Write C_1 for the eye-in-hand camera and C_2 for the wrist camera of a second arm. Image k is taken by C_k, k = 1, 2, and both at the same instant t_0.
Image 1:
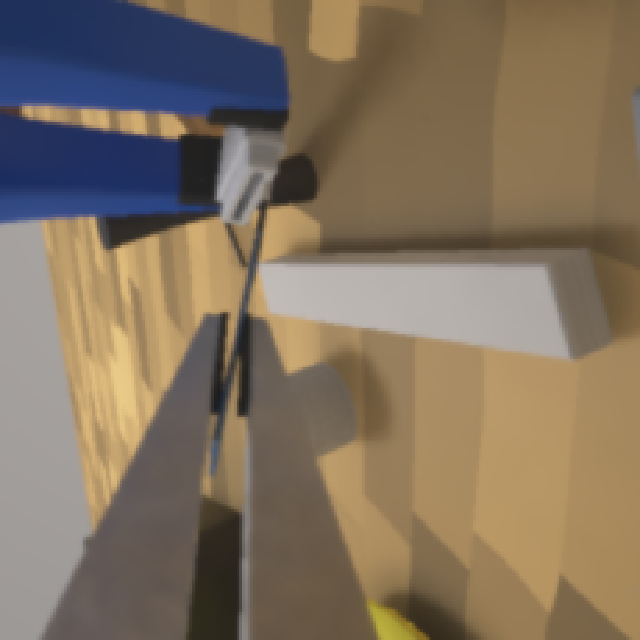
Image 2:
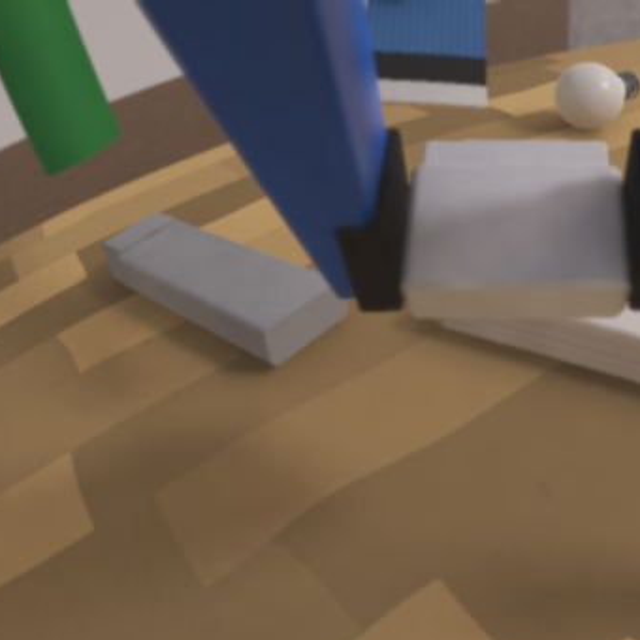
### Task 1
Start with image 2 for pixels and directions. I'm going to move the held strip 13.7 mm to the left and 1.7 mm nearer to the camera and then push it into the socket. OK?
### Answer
Not yet. That move goes the wrong way. Tilt the held strip's rear end 2° to the right and 7° further from the camera, pivoting on its tip. Twist it 12° clockwise, as seen from its rear end. Shift the held strip 13.7 mm to the right and 1.7 mm nearer to the camera. Then slide it straight in.
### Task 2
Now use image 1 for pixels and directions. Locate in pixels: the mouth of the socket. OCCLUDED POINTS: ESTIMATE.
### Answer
(247,198)
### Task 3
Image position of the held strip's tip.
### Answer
(264,211)
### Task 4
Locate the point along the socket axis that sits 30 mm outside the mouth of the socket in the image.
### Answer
(234,338)
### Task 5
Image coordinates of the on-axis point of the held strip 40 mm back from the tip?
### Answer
(219,432)
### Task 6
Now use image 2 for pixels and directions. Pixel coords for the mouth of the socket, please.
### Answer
(515,152)
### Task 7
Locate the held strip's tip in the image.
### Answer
(421,104)
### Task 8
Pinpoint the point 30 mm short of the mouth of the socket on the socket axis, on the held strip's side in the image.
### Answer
(515,19)
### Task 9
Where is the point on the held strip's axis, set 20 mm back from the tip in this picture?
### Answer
(425,12)
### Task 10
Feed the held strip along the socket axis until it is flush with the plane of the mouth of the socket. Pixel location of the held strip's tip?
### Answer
(415,156)
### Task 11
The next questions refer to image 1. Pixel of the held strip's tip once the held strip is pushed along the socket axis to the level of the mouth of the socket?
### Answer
(267,164)
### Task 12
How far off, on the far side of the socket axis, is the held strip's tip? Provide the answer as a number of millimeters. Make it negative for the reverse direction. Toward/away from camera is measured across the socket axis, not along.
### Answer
-13.4
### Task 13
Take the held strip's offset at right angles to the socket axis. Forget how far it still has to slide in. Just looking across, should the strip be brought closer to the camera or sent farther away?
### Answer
farther away
